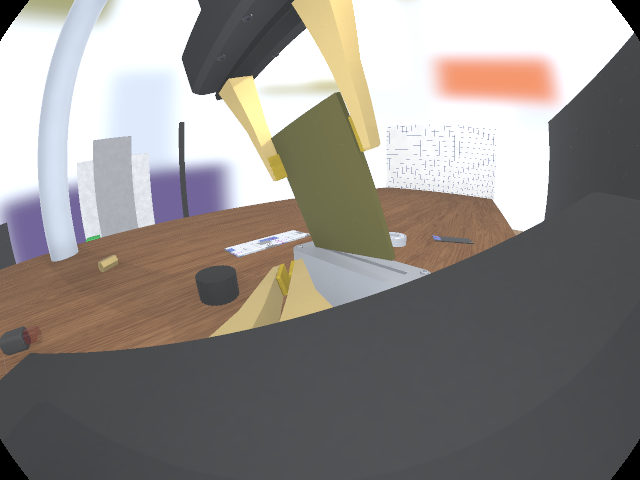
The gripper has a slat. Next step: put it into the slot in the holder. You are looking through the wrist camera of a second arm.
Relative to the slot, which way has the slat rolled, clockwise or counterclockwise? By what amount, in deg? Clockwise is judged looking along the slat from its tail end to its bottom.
8 degrees clockwise
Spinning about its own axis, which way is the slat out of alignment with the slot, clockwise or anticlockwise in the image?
It's out clockwise.
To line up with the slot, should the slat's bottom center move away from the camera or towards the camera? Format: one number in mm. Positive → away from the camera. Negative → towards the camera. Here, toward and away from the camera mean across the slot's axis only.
8
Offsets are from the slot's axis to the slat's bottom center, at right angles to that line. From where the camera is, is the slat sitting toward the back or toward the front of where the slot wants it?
front
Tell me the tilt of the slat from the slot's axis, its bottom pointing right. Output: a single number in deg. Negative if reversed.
20
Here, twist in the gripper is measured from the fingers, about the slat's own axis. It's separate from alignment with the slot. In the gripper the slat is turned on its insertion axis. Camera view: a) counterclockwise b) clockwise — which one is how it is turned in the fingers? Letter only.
b
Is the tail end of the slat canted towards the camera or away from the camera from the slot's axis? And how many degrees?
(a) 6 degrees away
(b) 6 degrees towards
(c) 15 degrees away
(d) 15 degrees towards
b
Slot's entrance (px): [356, 257]
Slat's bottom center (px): [348, 251]
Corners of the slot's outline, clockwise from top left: [316, 246], [320, 245], [407, 271], [404, 274]
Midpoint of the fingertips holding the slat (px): [316, 166]
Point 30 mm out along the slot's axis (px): [358, 210]
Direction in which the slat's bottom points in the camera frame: [0.35, 0.88, 0.32]
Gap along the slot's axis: 6 mm
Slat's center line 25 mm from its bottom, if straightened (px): [349, 209]
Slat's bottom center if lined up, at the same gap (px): [357, 247]
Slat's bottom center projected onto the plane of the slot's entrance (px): [348, 262]
